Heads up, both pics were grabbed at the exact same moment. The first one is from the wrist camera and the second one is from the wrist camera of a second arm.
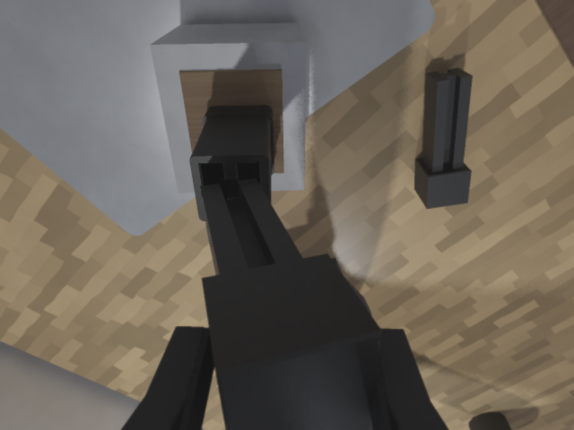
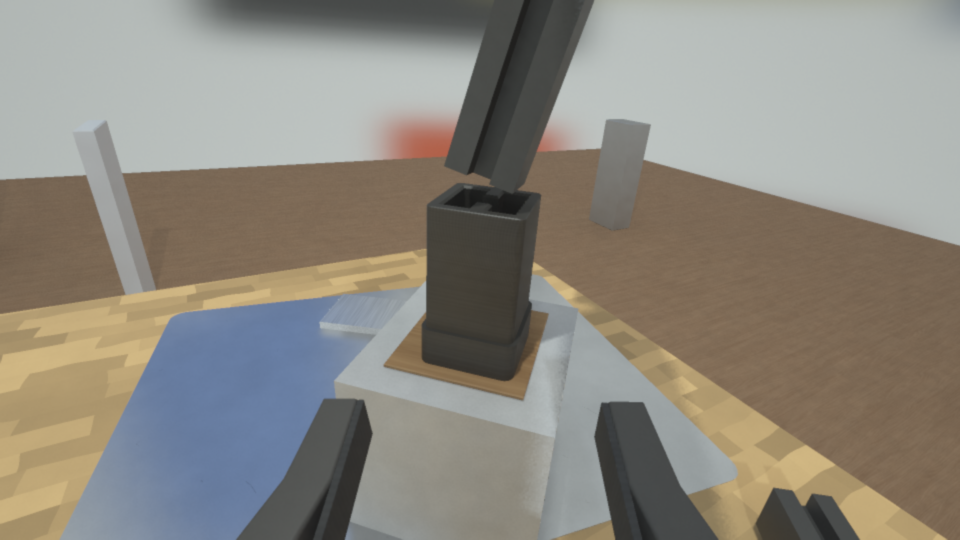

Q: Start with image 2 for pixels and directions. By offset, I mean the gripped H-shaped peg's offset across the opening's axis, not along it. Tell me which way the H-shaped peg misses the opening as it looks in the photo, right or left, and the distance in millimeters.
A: Left, 1.0 millimeters
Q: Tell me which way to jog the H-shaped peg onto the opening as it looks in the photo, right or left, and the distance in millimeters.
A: Right, 1.0 millimeters
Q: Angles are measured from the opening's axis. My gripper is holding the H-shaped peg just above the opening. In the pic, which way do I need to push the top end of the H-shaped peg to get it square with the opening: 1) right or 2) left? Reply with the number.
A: 2
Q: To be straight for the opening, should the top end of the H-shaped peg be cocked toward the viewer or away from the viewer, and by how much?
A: Toward the viewer, 2.4°
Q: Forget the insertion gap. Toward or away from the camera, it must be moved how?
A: Away from the camera
